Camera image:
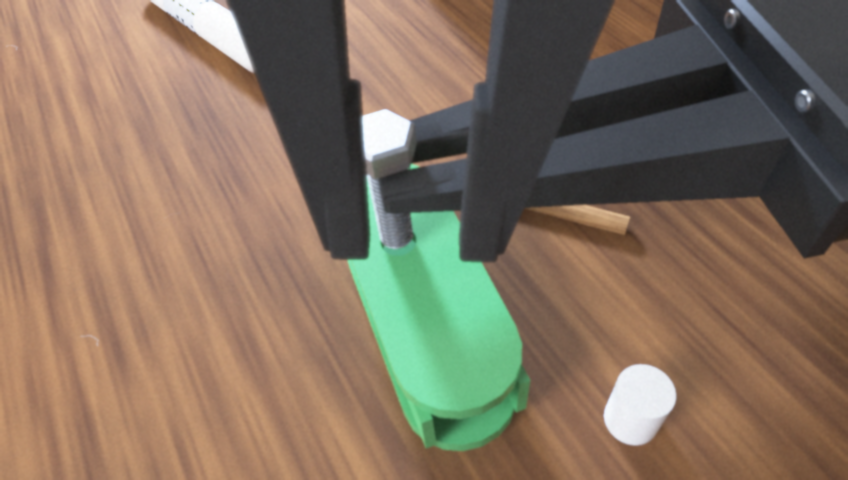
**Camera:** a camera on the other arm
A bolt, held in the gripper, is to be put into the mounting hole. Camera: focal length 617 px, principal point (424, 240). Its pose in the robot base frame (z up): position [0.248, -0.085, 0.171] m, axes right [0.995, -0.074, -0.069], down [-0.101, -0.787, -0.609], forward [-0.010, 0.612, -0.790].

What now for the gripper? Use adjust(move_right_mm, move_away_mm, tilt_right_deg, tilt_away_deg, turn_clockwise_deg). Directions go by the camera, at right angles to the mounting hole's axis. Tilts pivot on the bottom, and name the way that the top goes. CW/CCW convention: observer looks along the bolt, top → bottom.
adjust(0.2, 0.0, 0, 0, 0)
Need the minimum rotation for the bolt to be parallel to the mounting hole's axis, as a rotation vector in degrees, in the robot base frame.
[0, 0, 0]
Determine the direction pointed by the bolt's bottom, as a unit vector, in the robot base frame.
[0.00, -0.01, -1.00]
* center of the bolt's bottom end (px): (396, 236)
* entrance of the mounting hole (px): (398, 240)
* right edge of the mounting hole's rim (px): (416, 237)
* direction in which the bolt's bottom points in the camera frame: [0.07, 0.61, 0.79]
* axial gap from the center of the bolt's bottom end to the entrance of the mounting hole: 2 mm
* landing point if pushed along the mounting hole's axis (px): (397, 241)
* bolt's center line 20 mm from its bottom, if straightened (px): (389, 190)
